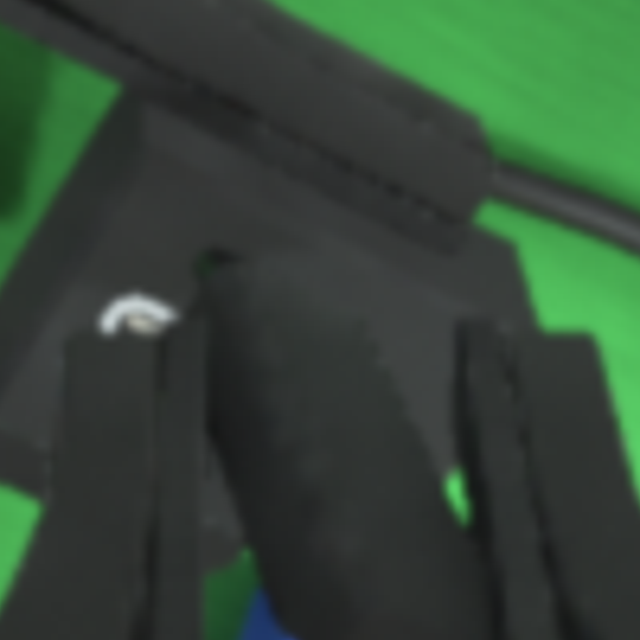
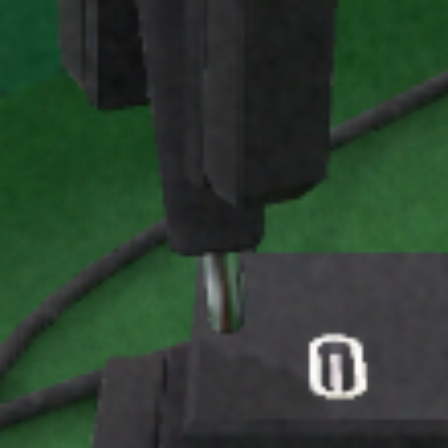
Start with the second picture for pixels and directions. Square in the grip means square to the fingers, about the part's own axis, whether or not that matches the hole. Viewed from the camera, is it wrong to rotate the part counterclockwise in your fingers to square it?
No
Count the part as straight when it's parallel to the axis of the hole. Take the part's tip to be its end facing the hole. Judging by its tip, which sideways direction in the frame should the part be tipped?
Left
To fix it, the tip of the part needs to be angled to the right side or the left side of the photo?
It needs to be angled to the left side.
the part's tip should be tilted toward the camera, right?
no
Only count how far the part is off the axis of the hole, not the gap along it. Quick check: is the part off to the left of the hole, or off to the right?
It's off to the left.
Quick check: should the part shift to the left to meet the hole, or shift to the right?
It should shift to the right.
